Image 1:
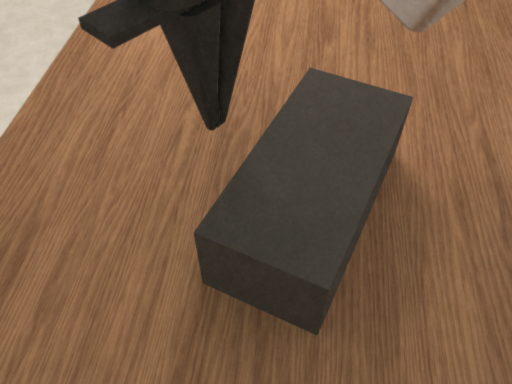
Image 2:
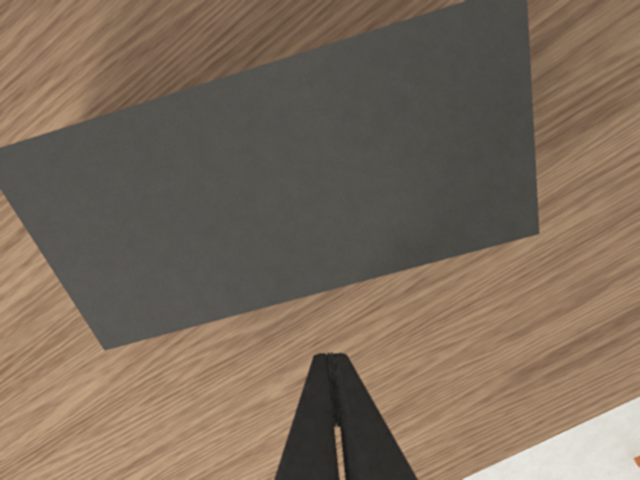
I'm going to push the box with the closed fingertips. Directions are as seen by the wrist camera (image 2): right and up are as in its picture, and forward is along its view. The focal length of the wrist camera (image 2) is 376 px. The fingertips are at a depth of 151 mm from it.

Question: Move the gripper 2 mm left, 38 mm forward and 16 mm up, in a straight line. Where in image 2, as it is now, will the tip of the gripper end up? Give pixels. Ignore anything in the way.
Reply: [324, 301]

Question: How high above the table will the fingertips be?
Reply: 6 mm

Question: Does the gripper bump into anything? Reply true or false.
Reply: false
